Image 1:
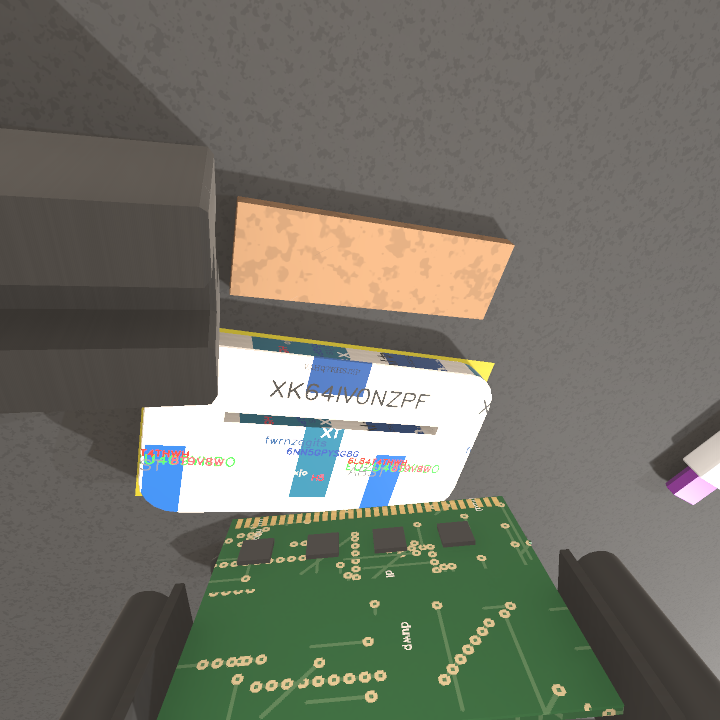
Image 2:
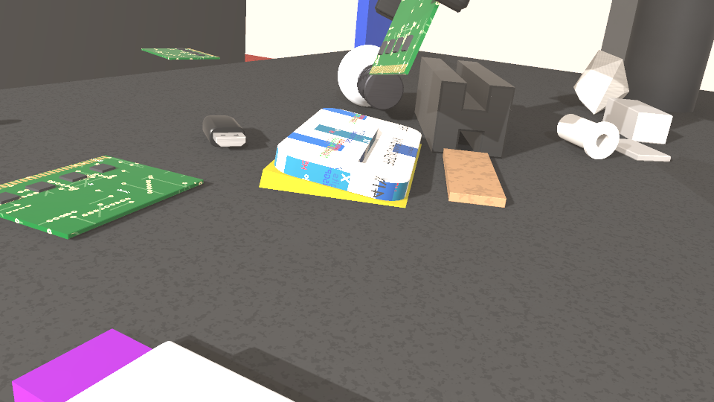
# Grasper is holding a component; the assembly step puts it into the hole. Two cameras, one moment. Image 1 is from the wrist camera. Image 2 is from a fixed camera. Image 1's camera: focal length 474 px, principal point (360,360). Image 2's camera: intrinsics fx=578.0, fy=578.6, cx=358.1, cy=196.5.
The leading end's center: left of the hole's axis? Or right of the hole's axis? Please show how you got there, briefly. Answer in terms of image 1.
Leading end at (367,509), hole at (339,424)
Gap along the axis ≈ 32.6 mm
Pushed straight in, it lands at (338,428)
Its miss has a component of 2.0 px left
Scale that way ≈ 3.4 px/mm
Offset = 2.0 / 3.4 = 0.6 mm
Final answer: Left

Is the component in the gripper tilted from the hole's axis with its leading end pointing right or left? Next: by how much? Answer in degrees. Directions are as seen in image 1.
9° right

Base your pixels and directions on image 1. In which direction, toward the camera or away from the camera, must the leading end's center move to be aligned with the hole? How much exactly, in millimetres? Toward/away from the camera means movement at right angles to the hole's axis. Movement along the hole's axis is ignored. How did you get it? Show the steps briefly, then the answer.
Image 1: leading end at (367,509), hole at (339,424)
Image 2: leading end at (385,74), hole at (372,143)
Let g be the gap along the axis, d the offset away from image 1's camera, and s the offset to the right in image 1
s ≈ -0.6 mm
In image 1 it looks 21.3 mm out along the axis: 0.62 g + 0.78 d = 21.3
In image 2 it looks 31.5 mm out along the axis: 0.96 g - 0.11 d - 0.24 s = 31.5
Solving: g = 32.8 mm, d = 1.2 mm
Final answer: 1.2 mm toward

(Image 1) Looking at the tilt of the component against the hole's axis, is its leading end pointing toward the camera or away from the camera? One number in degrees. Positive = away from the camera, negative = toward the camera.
16

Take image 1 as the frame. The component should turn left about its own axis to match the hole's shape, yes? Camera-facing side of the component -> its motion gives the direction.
No
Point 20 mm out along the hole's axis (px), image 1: (355,469)
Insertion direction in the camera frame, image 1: [-0.25, -0.47, 0.84]
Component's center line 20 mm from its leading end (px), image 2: (404,32)
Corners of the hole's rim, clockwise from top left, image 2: (378,127), (384,129), (365,163), (357,161)
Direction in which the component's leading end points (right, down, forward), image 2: [-0.41, 0.91, 0.10]
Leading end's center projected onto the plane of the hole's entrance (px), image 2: (369,142)

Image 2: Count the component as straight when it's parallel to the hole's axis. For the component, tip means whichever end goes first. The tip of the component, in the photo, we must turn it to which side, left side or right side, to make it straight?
right

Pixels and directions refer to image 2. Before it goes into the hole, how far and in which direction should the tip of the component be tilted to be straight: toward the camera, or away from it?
15° away from the camera

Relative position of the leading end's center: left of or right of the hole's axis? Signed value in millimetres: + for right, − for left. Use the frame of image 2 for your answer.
-1.5

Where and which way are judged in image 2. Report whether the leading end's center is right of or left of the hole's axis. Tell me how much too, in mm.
1.5 mm left
